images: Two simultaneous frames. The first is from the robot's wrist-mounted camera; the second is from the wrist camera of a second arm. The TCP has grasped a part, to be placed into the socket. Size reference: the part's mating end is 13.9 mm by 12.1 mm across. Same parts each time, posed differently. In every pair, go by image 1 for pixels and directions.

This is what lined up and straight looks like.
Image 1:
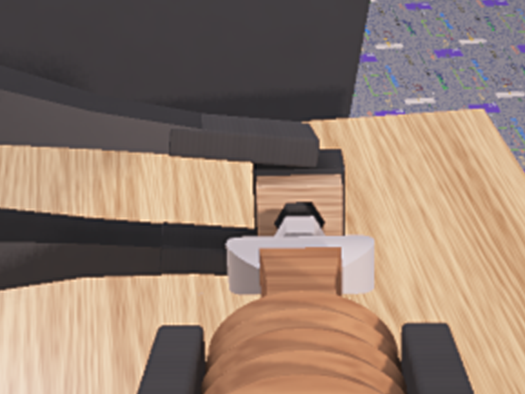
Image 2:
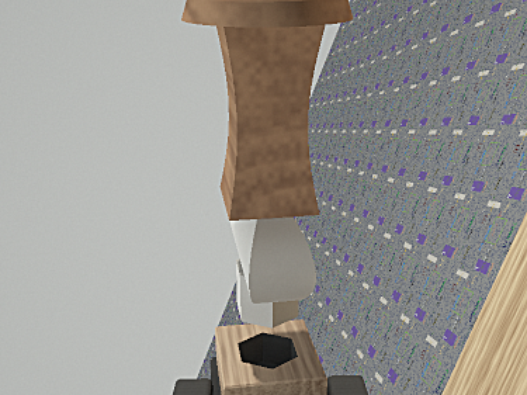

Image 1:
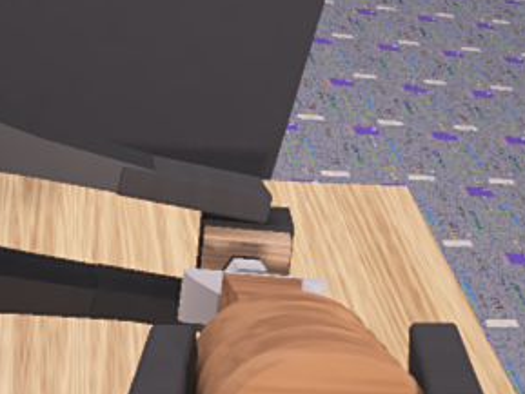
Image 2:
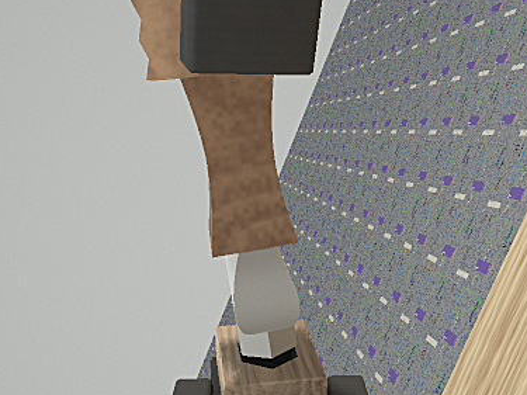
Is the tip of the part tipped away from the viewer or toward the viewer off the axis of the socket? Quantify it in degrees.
Away, 6.0 deg
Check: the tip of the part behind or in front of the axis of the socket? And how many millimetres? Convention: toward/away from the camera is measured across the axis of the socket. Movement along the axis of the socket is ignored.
Behind, 0.1 mm
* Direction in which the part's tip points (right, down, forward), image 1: [-0.15, -0.13, 0.98]
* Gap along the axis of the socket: 1.7 mm

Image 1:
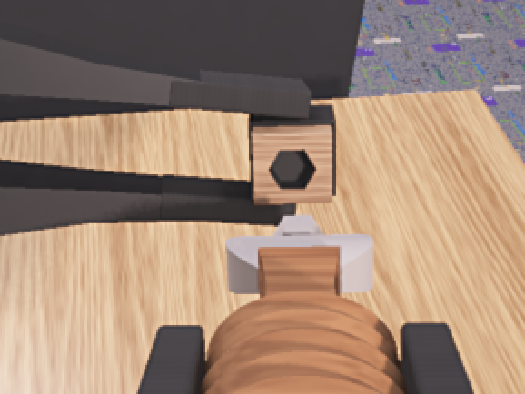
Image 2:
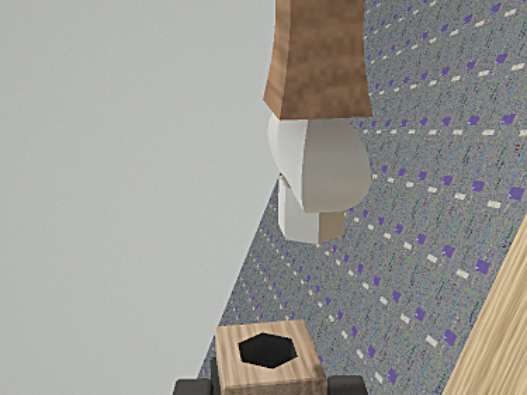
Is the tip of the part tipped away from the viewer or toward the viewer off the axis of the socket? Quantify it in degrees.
Toward, 0.3 deg
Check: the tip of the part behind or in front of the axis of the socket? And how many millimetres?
Behind, 9.2 mm
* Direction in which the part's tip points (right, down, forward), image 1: [0.04, -0.32, 0.95]
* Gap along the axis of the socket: 27.2 mm

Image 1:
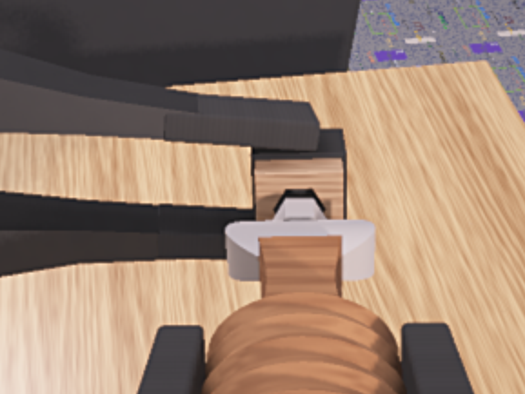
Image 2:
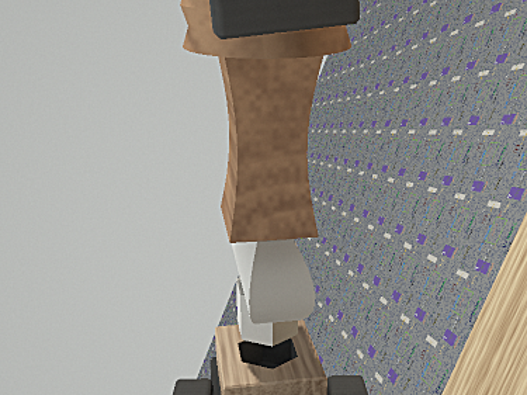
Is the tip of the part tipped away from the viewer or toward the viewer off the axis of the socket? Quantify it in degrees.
0.0 deg
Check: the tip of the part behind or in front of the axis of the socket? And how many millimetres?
0.0 mm
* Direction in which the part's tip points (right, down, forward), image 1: [0.04, -0.39, 0.92]
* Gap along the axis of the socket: 5.4 mm

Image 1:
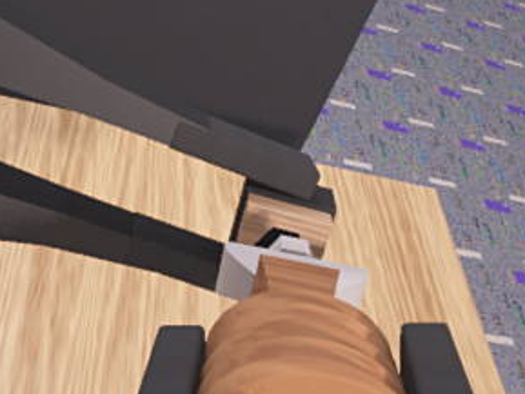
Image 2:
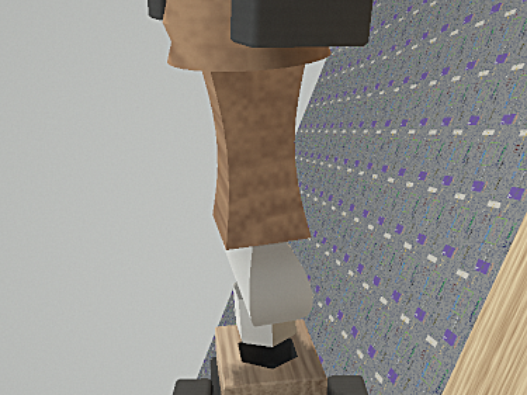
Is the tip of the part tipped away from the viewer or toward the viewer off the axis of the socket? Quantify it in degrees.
Away, 2.8 deg
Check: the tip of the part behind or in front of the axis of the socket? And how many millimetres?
Behind, 0.9 mm
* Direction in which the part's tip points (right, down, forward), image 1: [0.01, -0.22, 0.98]
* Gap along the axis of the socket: 3.3 mm
